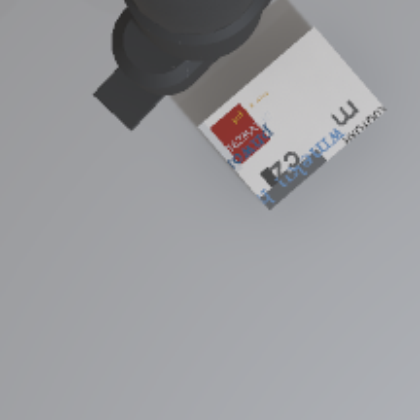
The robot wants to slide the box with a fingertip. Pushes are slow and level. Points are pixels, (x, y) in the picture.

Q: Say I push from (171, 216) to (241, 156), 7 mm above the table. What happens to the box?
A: It slides along with almost no turn.
